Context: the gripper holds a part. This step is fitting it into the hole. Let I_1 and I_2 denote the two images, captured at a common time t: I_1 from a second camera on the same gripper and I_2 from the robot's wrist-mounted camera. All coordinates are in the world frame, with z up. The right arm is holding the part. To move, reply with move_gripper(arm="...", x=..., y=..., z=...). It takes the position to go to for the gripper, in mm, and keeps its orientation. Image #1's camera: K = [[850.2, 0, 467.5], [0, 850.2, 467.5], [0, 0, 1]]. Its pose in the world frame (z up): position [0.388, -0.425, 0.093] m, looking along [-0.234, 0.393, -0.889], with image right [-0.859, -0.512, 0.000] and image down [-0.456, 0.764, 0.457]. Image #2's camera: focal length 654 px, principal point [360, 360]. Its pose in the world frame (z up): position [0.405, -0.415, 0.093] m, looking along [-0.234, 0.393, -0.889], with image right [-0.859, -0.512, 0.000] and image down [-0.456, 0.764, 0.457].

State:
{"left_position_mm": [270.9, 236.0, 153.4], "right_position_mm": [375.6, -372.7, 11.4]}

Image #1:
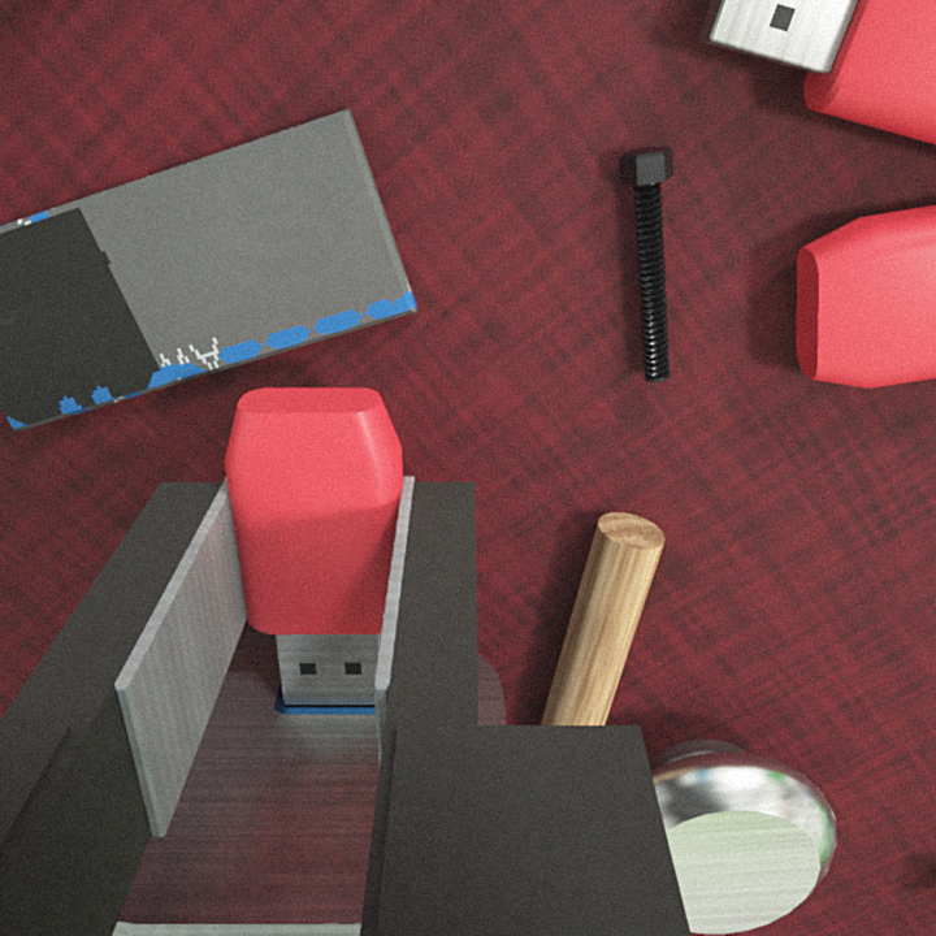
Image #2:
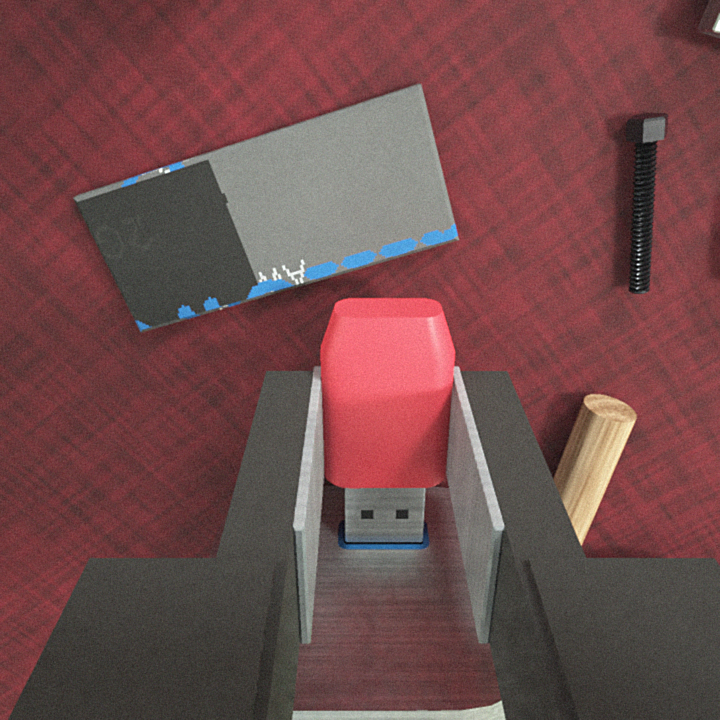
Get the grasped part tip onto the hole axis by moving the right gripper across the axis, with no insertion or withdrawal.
move_gripper(arm="right", x=375.7, y=-372.7, z=11.4)
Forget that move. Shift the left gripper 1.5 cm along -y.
move_gripper(arm="left", x=270.9, y=221.0, z=153.4)
